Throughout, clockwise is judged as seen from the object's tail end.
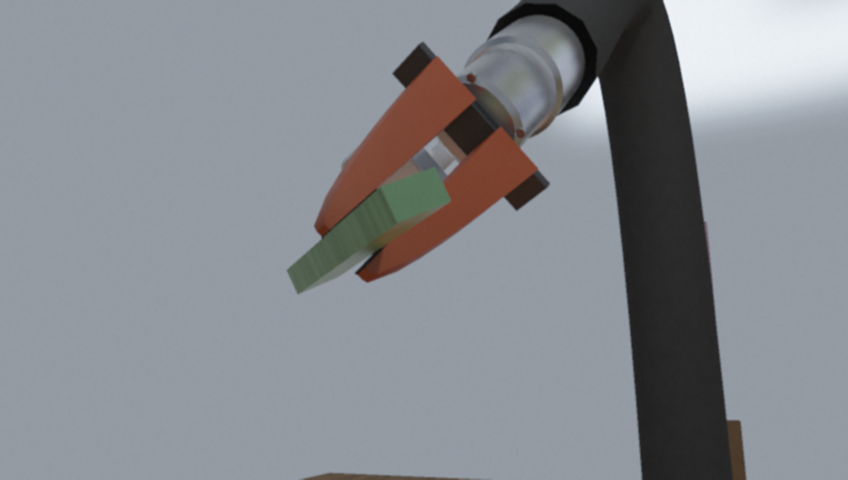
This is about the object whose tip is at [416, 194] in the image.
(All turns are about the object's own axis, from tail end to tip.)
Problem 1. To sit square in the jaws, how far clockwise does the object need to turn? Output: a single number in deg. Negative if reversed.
19

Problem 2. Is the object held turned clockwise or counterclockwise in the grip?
counterclockwise
